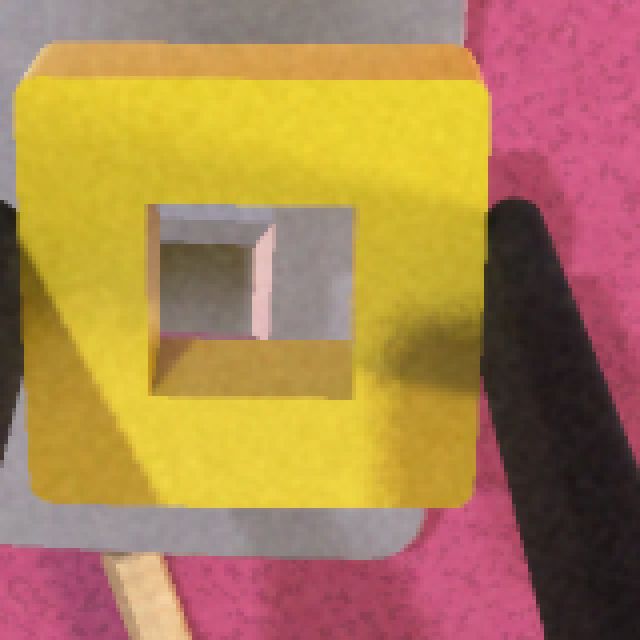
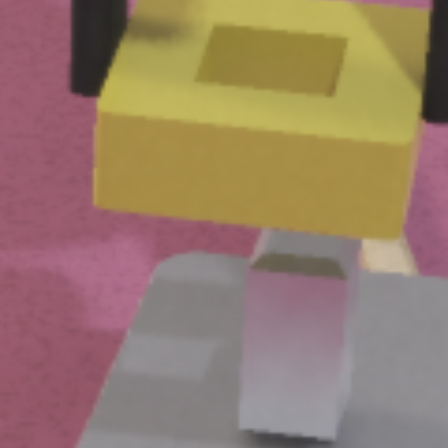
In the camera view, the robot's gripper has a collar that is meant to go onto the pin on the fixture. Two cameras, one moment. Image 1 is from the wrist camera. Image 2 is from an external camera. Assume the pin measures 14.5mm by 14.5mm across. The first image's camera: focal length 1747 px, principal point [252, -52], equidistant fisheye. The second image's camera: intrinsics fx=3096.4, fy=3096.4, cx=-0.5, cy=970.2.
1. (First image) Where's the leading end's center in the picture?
[255, 251]
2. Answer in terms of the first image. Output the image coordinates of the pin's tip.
[204, 288]
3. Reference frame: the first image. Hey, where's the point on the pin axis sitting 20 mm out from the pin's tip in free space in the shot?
[199, 367]
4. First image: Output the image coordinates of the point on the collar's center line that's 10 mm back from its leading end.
[252, 287]
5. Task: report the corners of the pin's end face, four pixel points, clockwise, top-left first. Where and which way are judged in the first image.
[157, 241], [255, 245], [251, 334], [155, 330]
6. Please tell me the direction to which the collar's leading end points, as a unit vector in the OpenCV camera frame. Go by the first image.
[0.03, -0.17, 0.99]
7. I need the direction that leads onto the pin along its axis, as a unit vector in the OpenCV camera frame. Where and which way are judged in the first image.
[0.00, -0.20, 0.98]
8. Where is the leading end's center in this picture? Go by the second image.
[264, 155]
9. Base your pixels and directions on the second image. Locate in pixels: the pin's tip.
[305, 239]
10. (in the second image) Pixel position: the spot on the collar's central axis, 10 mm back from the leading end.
[270, 87]
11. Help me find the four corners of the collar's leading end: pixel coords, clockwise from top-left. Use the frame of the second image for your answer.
[139, 74], [428, 105], [400, 244], [90, 209]
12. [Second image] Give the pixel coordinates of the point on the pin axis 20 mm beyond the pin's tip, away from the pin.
[314, 106]
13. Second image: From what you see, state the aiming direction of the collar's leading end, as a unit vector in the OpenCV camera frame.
[-0.02, 0.75, 0.66]
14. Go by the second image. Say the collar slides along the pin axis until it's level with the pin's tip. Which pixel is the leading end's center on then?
[258, 270]
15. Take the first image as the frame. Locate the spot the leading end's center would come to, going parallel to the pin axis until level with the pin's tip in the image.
[254, 191]
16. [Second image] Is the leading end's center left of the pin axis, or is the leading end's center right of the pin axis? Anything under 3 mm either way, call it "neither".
left
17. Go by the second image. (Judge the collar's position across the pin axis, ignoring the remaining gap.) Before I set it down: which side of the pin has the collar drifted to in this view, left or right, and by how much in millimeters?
Left, 6 millimeters
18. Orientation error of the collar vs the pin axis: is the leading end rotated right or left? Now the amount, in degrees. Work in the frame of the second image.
left, 2°
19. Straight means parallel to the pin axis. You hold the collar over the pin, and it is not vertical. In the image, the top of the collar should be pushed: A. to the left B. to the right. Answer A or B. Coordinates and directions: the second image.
A
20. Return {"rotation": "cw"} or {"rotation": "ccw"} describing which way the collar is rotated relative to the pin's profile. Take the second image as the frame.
{"rotation": "ccw"}
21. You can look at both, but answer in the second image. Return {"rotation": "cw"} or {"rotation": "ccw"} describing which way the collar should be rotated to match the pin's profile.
{"rotation": "cw"}
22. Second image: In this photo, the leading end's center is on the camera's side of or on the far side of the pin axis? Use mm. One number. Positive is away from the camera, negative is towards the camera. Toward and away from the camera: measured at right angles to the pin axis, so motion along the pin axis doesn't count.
-11
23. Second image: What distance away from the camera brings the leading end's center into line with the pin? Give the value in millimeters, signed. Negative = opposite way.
11
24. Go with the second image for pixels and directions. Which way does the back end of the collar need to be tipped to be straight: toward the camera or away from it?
The back end needs to be tipped away from the camera.
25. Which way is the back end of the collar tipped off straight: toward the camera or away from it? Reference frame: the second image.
The back end is tipped toward the camera.
